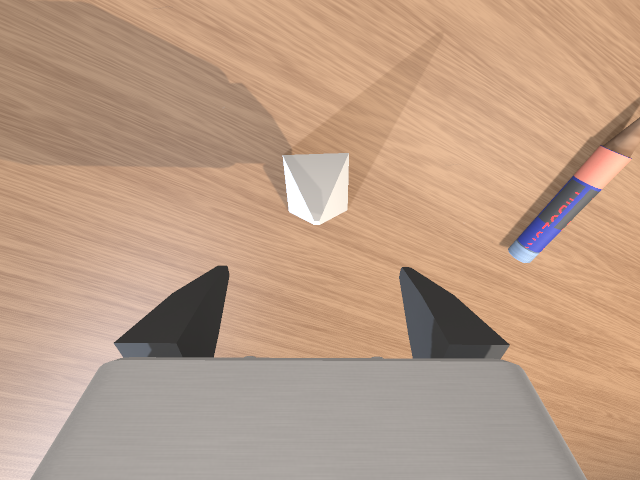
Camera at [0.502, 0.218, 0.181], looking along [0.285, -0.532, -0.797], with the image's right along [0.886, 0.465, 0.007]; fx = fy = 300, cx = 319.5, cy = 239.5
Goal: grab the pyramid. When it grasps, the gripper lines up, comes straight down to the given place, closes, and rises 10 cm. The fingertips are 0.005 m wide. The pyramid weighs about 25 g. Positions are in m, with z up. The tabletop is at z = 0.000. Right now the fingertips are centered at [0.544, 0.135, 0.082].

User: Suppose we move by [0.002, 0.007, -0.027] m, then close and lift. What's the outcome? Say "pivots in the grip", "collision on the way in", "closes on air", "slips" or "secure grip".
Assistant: closes on air

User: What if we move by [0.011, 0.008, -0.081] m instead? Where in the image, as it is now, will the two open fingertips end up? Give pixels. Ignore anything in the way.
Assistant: [278, 184] and [394, 185]

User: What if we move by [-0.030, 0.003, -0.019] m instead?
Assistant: [175, 216] and [342, 218]

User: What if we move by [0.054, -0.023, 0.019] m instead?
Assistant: [311, 365] and [468, 365]

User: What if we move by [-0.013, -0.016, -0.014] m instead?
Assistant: [199, 263] and [353, 264]
